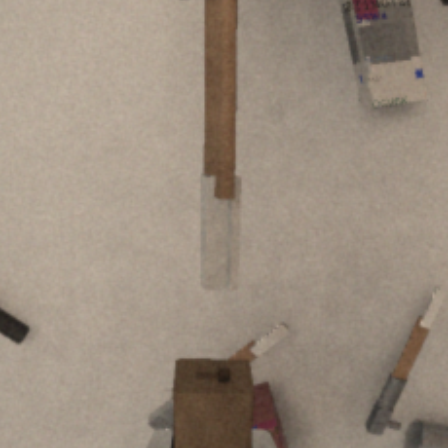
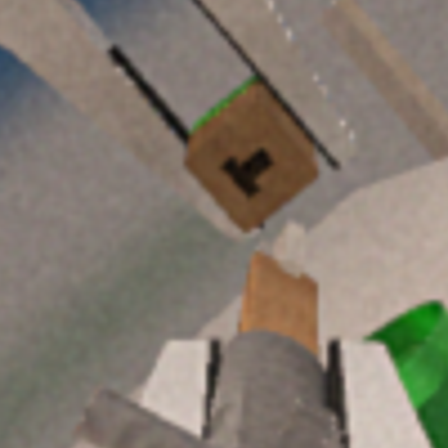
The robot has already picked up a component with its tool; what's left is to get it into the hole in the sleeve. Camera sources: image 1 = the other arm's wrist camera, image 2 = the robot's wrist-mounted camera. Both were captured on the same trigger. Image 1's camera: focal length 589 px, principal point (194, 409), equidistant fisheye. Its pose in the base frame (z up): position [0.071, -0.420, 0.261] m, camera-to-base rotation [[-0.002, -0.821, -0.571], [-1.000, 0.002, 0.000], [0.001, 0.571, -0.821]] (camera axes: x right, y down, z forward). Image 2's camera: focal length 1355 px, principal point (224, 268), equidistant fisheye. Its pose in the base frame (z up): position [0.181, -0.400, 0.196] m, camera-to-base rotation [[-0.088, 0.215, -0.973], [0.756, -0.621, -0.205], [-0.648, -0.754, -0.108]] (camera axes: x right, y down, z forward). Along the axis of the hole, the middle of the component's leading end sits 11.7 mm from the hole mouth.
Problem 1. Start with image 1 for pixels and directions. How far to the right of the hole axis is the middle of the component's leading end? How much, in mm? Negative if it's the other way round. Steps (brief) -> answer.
Tip at (217, 287), hole at (213, 375)
Gap along the axis ≈ 11.7 mm
Pushed straight in, it lands at (216, 356)
Its miss has a component of 3.2 px to the right
Scale that way ≈ 6.42 px/mm
Offset = 3.2 / 6.42 = 0.5 mm
=> 0.5
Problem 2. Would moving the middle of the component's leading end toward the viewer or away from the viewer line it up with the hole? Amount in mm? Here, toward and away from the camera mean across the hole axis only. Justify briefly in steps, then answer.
Image 1: tip at (217, 287), hole at (213, 375)
Image 2: tip at (286, 241), hole at (251, 168)
Let g be the gap along the axis, d the offset away from image 1's camera, and s the offset to the right in image 1
s ≈ 0.5 mm
In image 1 it looks 13.5 mm out along the axis: 0.9 g + 0.44 d = 13.5
In image 2 it looks 7.9 mm out along the axis: 0.21 g + 0.75 d + 0.63 s = 7.9
Solving: g = 11.7 mm, d = 6.9 mm
=> 6.9 mm toward
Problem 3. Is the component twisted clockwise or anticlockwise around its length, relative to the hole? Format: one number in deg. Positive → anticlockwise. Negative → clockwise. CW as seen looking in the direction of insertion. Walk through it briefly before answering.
Across its tip, its midline runs from (203, 289) to (231, 285)
Matched to the hole, that would run from (202, 287) to (233, 287)
So it's rolled about 23° anticlockwise
=> 23
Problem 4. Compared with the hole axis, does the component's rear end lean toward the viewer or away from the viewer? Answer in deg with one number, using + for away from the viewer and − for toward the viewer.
-3
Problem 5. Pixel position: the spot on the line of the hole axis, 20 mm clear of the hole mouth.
(214, 244)
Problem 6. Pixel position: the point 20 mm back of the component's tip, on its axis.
(219, 157)
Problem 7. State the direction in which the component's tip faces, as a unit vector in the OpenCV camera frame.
[0.00, 0.84, 0.54]
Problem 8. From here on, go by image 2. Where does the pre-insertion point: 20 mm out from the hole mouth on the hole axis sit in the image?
(250, 210)
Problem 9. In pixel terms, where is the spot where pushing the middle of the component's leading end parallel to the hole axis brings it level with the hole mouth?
(284, 215)
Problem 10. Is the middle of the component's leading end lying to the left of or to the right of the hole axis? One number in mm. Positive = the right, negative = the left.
3.9
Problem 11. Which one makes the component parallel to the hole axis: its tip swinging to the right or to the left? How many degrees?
2 degrees left
